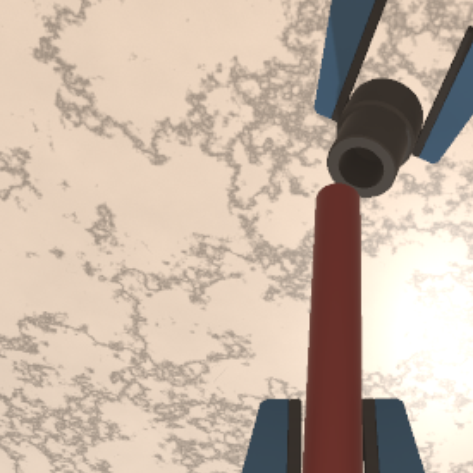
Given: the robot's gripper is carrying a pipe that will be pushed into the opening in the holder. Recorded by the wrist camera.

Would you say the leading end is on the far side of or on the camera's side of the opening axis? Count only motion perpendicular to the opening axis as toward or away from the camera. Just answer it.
Far side

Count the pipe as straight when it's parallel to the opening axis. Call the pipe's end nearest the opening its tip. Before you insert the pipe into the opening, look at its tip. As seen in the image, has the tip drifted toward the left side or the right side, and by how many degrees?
The left side, 15 degrees

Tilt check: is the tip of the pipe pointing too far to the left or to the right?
left

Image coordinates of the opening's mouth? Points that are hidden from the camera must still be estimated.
[361, 168]

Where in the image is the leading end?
[338, 201]

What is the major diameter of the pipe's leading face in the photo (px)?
45

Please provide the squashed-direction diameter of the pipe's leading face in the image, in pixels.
35

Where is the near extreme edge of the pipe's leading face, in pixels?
[345, 184]

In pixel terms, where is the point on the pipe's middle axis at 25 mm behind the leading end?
[336, 280]

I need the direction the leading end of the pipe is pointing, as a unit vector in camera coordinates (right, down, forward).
[0.02, -0.75, 0.67]

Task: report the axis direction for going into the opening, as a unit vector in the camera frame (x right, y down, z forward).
[0.26, -0.66, 0.70]

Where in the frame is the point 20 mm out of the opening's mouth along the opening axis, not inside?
[338, 217]

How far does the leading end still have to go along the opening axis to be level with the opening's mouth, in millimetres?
13 mm

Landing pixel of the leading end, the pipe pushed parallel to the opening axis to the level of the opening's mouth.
[352, 170]
